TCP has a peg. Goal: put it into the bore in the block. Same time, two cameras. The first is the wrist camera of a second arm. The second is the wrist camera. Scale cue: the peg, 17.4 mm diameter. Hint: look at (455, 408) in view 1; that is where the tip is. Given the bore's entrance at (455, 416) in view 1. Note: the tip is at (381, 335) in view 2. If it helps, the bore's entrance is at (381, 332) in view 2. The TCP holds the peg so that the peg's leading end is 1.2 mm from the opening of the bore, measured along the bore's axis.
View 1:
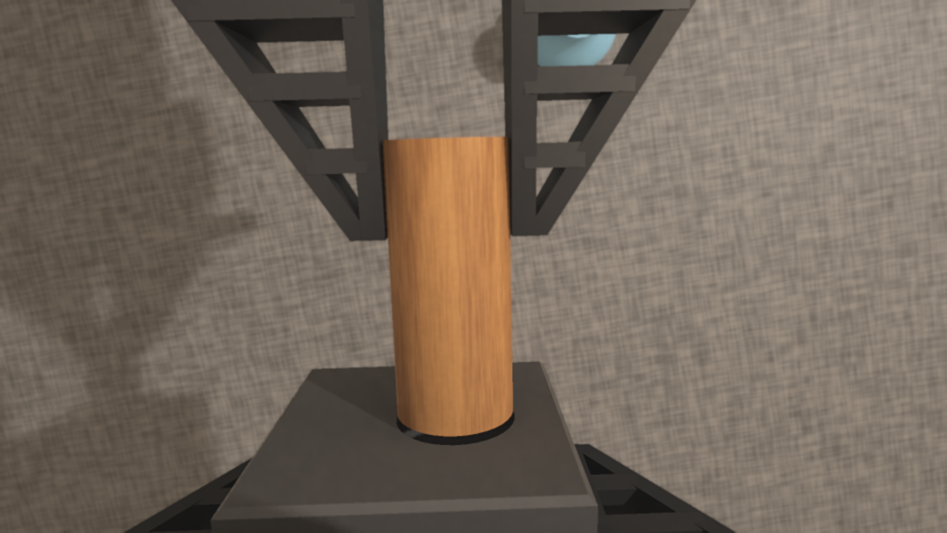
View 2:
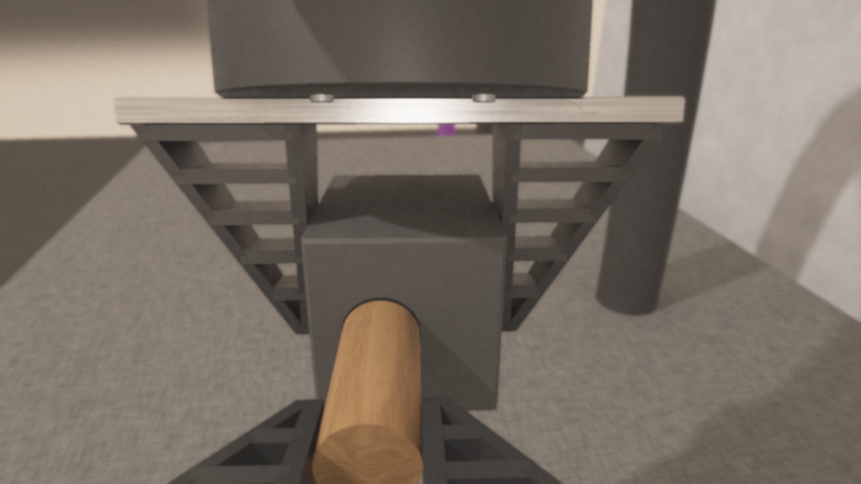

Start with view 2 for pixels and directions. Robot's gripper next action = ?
It's lined up and straight, so guide it straight in.
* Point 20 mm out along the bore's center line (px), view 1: (451, 288)
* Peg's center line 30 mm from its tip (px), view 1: (448, 210)
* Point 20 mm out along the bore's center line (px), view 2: (375, 386)
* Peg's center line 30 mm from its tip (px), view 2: (372, 425)
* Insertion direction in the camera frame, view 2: [-0.03, -0.37, 0.93]
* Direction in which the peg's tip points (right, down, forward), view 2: [-0.03, -0.37, 0.93]
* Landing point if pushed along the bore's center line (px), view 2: (381, 332)
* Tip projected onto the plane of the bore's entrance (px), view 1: (455, 416)
